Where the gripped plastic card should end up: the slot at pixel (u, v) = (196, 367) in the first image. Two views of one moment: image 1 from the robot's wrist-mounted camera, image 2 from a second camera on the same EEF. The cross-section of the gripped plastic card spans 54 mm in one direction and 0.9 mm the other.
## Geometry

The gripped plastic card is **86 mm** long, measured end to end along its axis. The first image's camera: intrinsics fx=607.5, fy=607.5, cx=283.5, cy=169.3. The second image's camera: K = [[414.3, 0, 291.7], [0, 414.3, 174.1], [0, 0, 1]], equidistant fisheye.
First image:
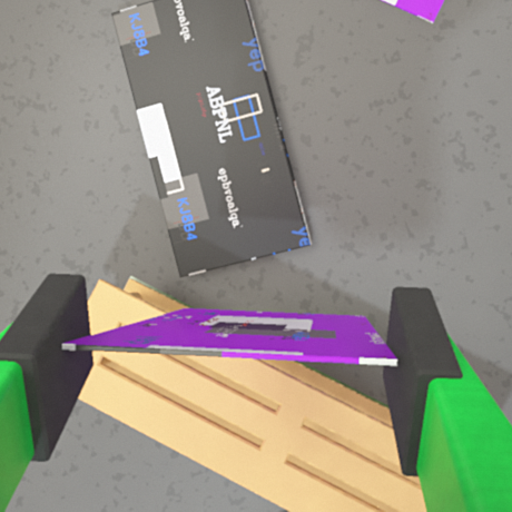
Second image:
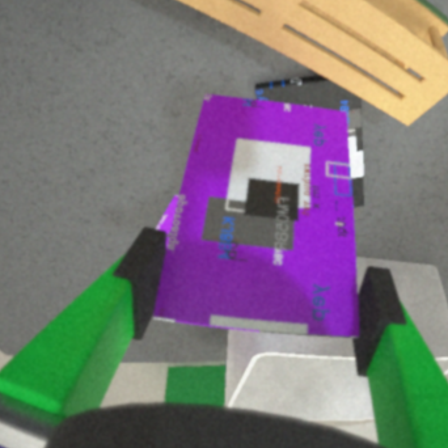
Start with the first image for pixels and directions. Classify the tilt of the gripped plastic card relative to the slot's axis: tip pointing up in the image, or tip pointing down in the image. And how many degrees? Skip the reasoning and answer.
up, 1°

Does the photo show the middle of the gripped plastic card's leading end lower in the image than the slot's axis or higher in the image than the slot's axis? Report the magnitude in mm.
higher, 16.6 mm

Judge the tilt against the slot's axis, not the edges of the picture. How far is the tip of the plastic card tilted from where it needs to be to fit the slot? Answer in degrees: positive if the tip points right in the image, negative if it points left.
+2°

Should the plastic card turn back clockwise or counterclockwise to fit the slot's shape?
clockwise

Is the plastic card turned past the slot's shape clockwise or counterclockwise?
counterclockwise

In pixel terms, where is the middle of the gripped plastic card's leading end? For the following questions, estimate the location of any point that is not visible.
(273,313)

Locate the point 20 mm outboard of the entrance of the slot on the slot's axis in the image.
(184,377)

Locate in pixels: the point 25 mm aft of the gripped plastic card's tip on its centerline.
(264,320)

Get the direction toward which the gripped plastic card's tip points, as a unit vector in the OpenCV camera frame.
[0.07, 0.16, 0.99]

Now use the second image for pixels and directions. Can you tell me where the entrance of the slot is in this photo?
(347,64)

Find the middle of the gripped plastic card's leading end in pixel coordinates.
(276,102)

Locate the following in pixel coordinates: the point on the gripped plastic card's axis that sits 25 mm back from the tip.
(271,152)

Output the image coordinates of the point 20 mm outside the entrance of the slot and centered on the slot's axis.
(348,99)

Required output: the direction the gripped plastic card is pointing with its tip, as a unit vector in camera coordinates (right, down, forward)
[0.04, -0.78, 0.62]

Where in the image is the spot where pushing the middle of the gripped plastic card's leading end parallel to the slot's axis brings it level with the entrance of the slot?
(278,88)

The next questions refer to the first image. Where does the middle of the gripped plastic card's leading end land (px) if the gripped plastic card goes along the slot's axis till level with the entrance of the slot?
(274,311)

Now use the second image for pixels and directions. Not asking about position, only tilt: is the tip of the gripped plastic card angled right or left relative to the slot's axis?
left

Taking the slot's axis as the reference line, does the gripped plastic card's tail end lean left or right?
right
